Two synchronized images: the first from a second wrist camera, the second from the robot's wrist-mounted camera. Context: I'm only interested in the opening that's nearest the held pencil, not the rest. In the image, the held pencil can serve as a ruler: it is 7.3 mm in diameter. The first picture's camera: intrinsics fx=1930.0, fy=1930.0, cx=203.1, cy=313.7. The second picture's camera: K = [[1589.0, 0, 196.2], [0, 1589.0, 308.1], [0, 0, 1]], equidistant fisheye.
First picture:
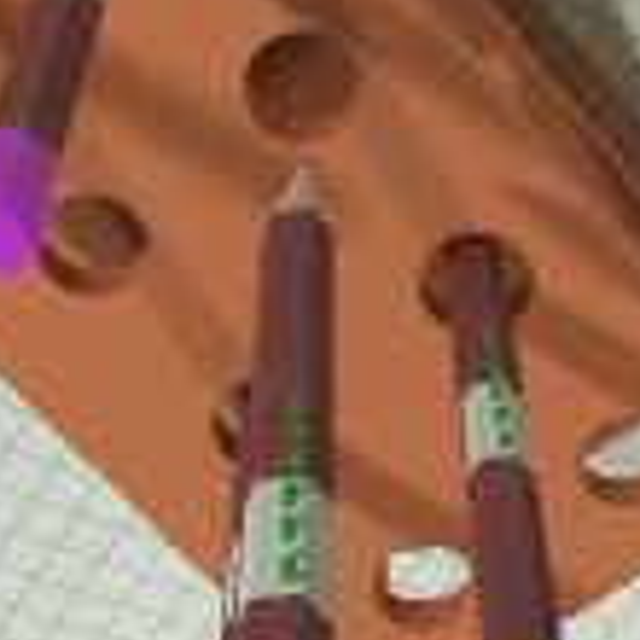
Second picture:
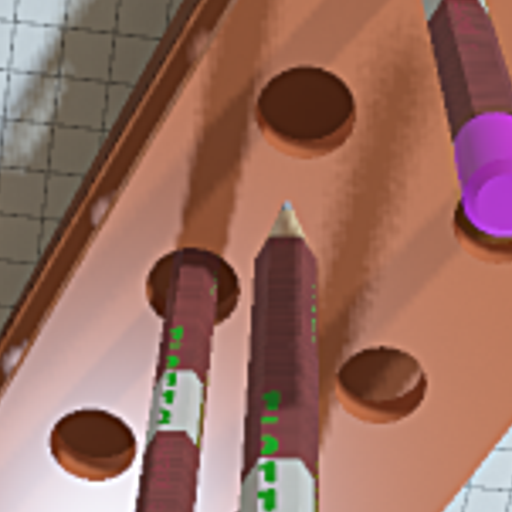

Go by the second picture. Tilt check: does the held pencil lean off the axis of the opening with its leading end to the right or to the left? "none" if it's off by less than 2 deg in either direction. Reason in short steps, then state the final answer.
Leading end at (287, 203)
50 mm back along its center line: (281, 430)
If it were straight, that would be at (281, 430)
The difference has a component of 0.0 px to the left
At about 10.25 px/mm, that's 0.0 / 10.25 = 0.0 mm
Its tail end leans asin(0.0 / 50) = 0° that way
=> none
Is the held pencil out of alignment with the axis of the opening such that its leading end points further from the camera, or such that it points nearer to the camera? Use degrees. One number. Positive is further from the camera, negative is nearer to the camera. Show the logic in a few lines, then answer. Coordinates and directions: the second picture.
Leading end at (287, 203)
50 mm back along its center line: (281, 430)
If it were straight, that would be at (281, 430)
The difference has a component of 0.0 px further from the camera
At about 8.46 px/mm, that's 0.0 / 8.46 = 0.0 mm
Its tail end leans asin(0.0 / 50) = 0° that way
=> 0
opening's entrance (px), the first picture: (303, 88)
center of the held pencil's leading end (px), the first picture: (300, 171)
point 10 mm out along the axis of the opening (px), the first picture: (302, 124)
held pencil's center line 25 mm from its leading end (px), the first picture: (296, 291)
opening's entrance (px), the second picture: (306, 113)
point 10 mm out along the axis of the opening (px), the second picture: (306, 142)
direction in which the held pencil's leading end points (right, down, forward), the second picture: [0.06, -0.50, 0.86]
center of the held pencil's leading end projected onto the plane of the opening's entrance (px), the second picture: (288, 118)
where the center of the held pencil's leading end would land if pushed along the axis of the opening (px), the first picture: (304, 67)
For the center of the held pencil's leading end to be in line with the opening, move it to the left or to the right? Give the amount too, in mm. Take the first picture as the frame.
0.0 mm
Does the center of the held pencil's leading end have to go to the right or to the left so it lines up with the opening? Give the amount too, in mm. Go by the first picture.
0.0 mm
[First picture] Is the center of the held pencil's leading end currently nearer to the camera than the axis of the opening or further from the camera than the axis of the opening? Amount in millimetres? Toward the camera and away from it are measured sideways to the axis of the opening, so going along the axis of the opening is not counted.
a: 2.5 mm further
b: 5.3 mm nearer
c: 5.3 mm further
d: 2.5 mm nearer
d
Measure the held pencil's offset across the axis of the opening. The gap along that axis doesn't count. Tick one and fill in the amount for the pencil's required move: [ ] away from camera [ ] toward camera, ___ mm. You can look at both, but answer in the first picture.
Away from camera, 2.5 mm
